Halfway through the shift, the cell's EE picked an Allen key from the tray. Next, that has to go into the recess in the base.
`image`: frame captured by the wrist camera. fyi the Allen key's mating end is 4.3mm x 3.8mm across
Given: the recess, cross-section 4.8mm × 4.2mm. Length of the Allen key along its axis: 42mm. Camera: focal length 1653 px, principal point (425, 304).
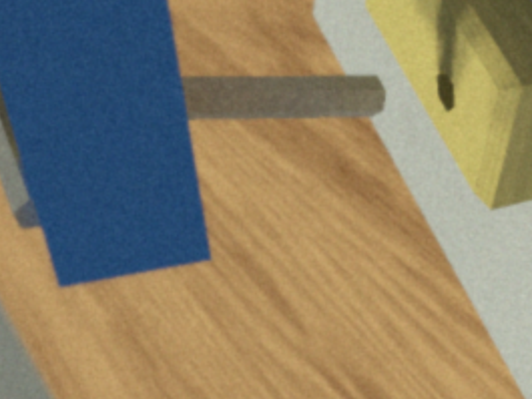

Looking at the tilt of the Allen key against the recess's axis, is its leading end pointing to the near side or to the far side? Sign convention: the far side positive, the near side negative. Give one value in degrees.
11
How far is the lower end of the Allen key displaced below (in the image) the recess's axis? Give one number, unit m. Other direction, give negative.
-0.001
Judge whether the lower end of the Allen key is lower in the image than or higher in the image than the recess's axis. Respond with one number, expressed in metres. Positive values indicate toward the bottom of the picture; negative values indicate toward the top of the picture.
-0.001
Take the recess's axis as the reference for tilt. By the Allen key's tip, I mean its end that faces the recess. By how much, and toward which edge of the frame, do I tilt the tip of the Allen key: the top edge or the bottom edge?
10° toward the top edge
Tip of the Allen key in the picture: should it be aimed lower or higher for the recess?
higher
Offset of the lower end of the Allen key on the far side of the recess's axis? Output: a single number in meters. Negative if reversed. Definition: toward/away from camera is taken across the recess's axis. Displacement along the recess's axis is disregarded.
0.000
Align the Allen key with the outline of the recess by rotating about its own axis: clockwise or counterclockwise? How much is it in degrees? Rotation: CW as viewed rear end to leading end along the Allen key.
0°
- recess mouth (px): (445, 91)
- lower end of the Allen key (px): (377, 96)
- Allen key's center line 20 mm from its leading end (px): (199, 97)
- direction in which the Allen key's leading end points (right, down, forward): [0.84, -0.07, 0.53]
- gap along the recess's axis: 0.008 m
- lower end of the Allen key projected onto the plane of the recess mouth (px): (444, 81)
